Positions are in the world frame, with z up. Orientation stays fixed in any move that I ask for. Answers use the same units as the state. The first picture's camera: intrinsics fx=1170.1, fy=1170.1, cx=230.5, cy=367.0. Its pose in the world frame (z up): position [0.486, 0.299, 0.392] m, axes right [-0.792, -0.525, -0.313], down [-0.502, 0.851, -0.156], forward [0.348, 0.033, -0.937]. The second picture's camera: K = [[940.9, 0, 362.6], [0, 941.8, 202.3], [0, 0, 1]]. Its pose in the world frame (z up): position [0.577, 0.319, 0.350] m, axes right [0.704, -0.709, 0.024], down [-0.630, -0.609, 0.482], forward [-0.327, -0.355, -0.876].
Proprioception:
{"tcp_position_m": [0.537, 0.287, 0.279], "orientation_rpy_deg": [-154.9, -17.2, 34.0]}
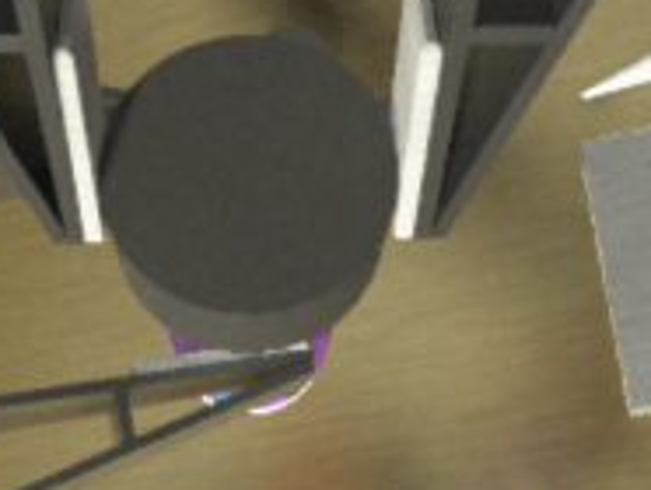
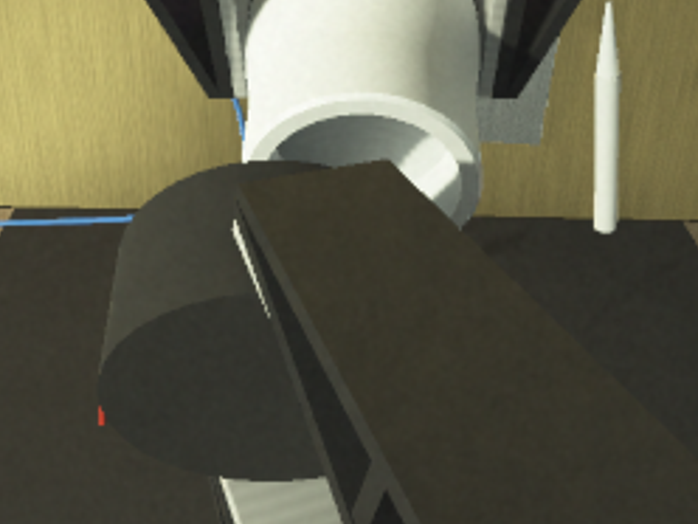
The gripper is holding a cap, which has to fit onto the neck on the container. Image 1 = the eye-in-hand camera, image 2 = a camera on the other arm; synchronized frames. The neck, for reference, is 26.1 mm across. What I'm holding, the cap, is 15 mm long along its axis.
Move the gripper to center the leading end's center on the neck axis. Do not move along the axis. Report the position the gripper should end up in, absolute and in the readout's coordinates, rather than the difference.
[0.542, 0.280, 0.279]
